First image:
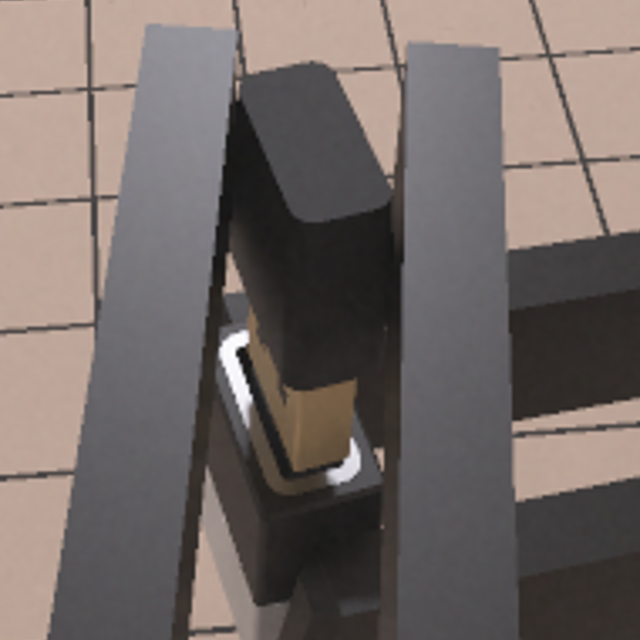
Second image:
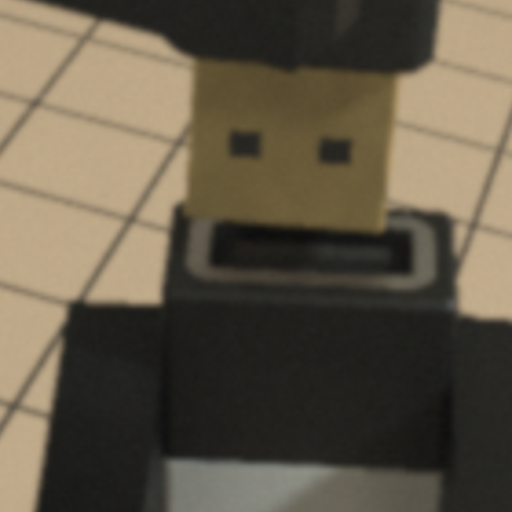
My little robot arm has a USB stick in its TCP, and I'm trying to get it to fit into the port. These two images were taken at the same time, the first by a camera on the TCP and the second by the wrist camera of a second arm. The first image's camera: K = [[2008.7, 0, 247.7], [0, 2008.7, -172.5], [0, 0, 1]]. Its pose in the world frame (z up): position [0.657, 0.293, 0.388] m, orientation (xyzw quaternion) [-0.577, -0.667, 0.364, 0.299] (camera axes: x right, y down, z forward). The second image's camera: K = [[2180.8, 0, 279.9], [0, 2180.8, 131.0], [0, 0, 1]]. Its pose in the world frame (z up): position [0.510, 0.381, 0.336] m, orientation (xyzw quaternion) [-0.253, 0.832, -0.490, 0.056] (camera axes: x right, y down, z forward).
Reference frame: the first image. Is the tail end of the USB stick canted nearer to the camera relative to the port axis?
No

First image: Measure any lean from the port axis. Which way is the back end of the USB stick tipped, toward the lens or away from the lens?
Away from the lens

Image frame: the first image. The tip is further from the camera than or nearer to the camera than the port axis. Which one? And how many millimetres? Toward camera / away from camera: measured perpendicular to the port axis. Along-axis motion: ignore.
Nearer, 1.6 mm

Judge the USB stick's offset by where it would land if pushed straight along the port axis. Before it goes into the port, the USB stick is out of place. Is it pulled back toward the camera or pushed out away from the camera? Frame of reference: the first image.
Pulled back

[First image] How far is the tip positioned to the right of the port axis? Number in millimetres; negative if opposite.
0.6

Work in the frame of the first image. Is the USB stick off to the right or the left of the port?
It's off to the right.

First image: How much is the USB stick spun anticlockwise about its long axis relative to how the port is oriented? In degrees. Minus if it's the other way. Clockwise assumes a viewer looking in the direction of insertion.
0

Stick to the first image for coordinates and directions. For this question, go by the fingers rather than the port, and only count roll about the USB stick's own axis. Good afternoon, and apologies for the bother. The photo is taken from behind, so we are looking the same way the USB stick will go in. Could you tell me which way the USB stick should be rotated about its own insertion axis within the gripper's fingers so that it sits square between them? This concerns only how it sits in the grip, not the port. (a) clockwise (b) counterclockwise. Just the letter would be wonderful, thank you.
a

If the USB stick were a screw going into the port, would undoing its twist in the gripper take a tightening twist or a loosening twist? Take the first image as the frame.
It would take a tightening twist of 22 degrees.
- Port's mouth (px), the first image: [289, 405]
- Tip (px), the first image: [297, 402]
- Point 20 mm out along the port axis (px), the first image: [301, 248]
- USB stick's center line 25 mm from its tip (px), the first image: [310, 185]
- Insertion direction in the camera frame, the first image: [-0.03, 0.76, 0.65]
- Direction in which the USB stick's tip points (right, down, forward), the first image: [-0.02, 0.78, 0.62]
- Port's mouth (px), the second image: [311, 248]
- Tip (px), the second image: [285, 206]
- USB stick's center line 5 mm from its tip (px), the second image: [290, 137]
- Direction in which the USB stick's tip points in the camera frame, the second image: [-0.07, 0.84, 0.53]
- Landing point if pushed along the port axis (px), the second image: [283, 247]
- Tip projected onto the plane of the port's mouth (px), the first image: [295, 424]

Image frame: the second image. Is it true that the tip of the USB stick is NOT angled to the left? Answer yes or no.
no

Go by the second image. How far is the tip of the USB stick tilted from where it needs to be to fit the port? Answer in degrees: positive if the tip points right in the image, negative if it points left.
-2°
